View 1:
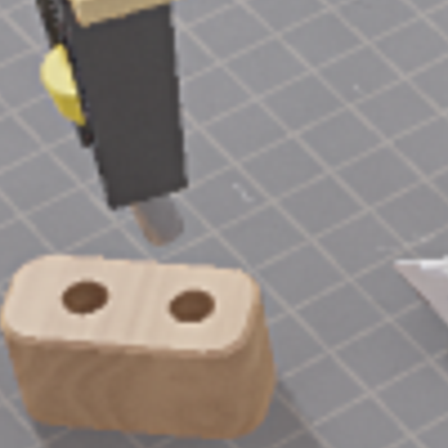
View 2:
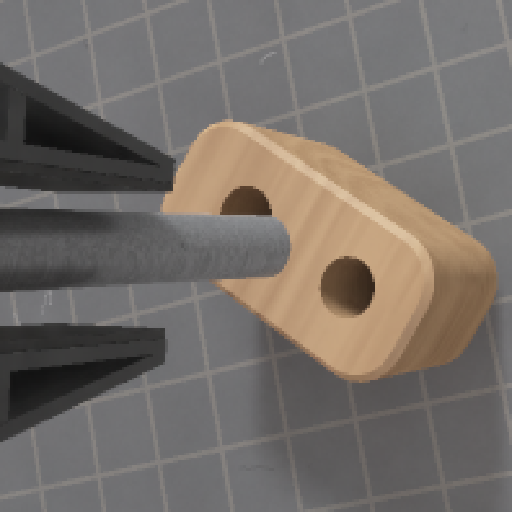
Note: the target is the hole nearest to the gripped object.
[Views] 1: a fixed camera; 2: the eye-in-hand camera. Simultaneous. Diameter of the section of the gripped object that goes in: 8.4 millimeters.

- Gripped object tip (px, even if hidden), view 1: (165, 231)
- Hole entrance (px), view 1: (192, 306)
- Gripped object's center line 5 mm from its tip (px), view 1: (157, 215)
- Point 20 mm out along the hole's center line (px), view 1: (176, 236)
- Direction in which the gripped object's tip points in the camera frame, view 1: [0.12, 0.50, 0.86]
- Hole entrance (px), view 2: (347, 287)
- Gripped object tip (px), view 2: (272, 246)
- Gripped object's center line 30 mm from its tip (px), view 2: (39, 249)
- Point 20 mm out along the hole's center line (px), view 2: (260, 289)
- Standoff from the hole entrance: 16.5 mm
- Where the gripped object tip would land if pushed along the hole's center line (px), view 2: (342, 250)
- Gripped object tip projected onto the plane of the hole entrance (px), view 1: (178, 289)
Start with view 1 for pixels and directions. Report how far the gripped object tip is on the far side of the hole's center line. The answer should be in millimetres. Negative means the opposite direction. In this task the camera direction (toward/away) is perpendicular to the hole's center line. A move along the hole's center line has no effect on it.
5.6
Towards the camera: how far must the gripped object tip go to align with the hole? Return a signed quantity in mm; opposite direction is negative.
5.6
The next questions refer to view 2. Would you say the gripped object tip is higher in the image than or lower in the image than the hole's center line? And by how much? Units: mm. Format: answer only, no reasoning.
Higher, 5.8 mm
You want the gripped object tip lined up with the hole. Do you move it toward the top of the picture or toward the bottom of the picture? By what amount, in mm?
Down, 5.8 mm
